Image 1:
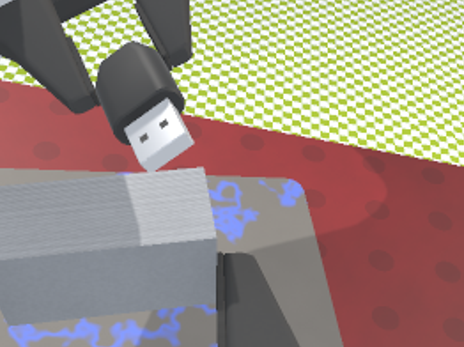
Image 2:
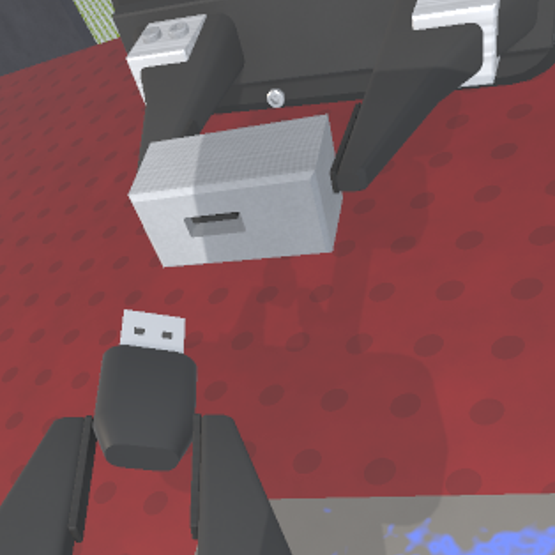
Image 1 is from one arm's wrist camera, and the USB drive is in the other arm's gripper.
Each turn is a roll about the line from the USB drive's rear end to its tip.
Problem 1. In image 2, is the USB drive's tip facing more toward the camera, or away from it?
away

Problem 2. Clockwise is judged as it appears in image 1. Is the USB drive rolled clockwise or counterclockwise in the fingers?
counterclockwise

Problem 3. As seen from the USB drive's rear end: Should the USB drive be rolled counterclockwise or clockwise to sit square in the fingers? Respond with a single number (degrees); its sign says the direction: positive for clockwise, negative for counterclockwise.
-12.2
